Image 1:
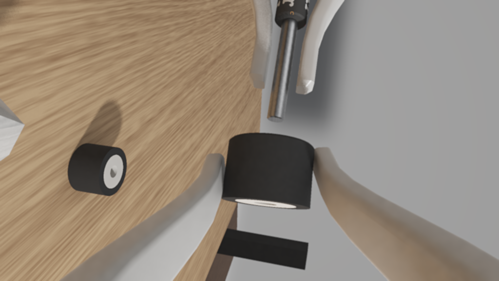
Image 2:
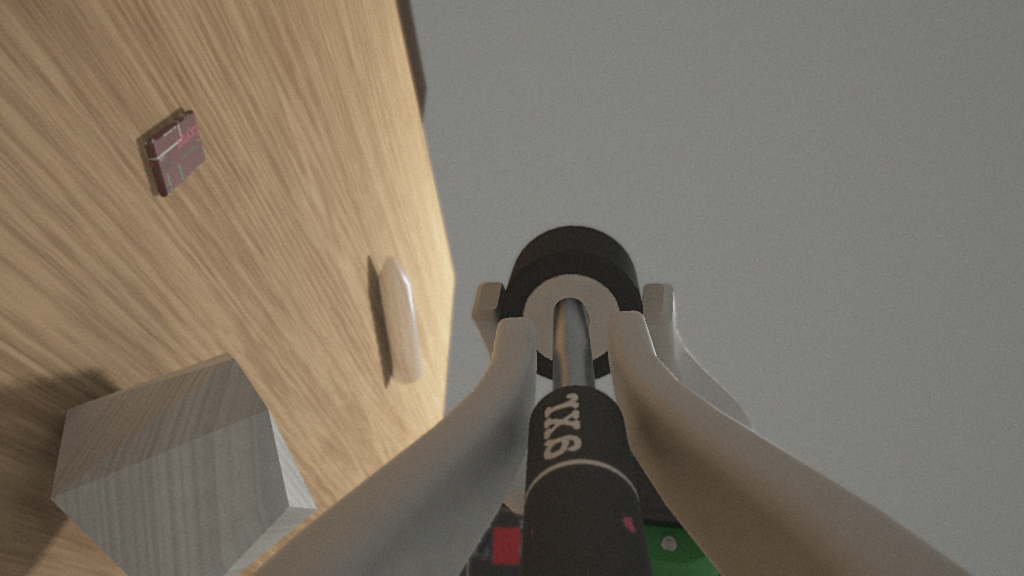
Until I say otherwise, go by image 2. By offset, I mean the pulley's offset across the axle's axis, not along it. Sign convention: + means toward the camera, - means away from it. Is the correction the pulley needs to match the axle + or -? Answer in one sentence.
The correction is +.
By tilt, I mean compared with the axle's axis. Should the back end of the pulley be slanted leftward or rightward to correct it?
It should be slanted leftward.
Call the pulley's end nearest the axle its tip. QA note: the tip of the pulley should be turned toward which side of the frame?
Right
